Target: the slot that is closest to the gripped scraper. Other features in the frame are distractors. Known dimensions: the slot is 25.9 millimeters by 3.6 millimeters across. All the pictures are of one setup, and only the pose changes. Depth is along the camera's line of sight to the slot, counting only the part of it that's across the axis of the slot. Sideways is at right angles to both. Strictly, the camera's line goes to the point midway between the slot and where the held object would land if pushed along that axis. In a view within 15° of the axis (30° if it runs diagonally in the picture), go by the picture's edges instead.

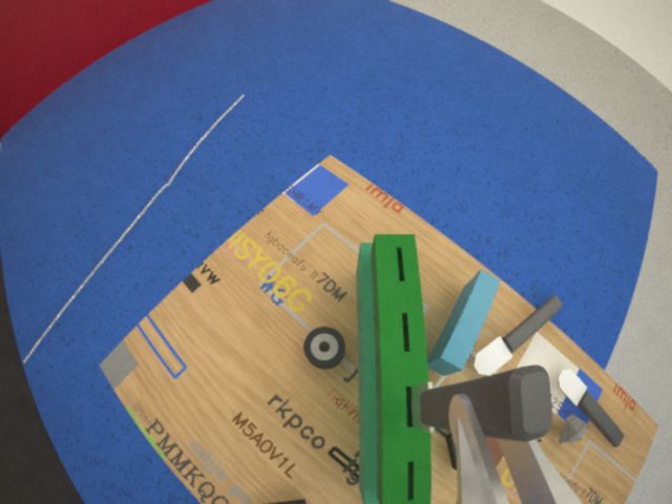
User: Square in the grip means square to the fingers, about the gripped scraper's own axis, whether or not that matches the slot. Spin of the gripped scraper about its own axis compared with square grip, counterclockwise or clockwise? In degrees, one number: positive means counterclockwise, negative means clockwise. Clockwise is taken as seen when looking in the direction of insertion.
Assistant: 0

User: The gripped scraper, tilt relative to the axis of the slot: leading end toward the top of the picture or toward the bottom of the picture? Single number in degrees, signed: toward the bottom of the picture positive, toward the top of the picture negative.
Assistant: 0

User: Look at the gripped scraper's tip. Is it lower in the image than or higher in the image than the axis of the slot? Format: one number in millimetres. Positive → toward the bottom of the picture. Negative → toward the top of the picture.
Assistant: 0.0

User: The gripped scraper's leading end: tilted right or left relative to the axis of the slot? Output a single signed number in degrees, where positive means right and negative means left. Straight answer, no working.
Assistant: 0

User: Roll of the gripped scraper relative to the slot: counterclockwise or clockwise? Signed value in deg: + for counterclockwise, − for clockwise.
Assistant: 0

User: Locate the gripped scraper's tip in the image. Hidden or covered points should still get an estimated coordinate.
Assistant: (412, 407)

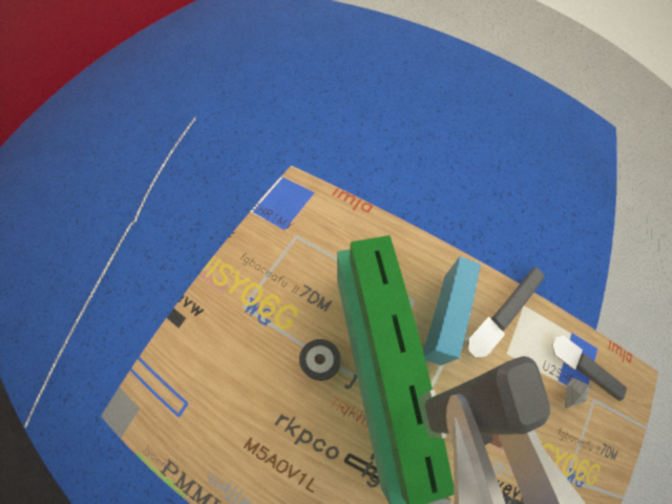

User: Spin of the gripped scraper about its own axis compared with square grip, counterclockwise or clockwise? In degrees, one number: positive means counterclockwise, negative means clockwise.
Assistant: 11

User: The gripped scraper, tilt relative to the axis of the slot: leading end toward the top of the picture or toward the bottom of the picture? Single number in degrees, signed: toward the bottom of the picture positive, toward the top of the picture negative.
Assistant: 4

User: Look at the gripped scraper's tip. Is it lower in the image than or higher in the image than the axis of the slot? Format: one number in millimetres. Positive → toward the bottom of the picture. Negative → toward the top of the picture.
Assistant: 7.2

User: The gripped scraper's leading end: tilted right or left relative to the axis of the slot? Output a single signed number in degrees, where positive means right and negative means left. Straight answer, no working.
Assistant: 4

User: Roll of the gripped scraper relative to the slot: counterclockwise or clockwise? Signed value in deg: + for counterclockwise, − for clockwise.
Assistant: 0

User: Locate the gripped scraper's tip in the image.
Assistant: (422, 416)

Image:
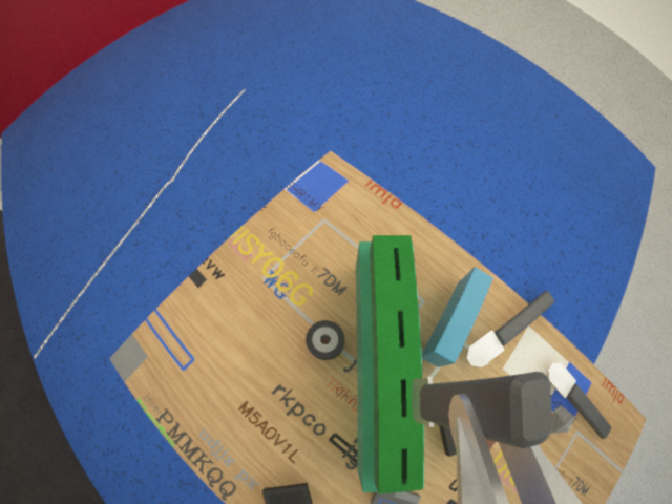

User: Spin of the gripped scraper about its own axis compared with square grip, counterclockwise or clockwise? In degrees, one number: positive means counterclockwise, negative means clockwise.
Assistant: 0

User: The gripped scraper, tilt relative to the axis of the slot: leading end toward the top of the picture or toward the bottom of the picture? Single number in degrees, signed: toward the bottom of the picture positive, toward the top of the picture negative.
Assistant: 0

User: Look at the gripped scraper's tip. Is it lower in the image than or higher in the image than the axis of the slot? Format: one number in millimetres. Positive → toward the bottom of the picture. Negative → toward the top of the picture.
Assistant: 0.0

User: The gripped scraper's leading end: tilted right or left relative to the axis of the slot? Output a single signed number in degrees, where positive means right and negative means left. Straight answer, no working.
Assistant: 0

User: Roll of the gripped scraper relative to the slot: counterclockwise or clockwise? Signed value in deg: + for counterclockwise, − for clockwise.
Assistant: 0

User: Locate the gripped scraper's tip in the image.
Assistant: (412, 399)

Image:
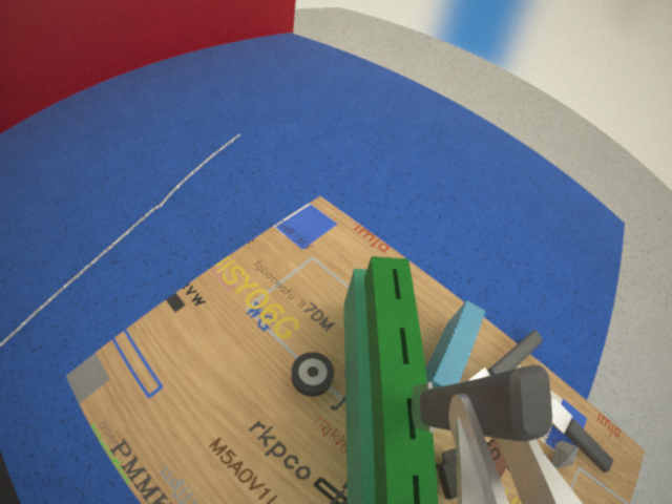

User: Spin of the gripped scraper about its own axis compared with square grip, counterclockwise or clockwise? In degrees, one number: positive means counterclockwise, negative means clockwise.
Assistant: 0

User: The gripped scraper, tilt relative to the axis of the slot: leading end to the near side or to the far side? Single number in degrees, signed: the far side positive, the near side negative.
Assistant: 12

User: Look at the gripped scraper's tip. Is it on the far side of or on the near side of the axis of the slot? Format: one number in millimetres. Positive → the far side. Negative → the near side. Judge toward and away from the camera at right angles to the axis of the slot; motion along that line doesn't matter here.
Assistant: 2.7

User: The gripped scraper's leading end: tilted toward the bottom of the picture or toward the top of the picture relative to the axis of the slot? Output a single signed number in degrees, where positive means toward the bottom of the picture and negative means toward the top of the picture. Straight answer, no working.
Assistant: -8

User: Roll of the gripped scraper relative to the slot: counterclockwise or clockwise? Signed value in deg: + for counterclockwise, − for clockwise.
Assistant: 0

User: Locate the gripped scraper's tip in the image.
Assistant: (412, 407)
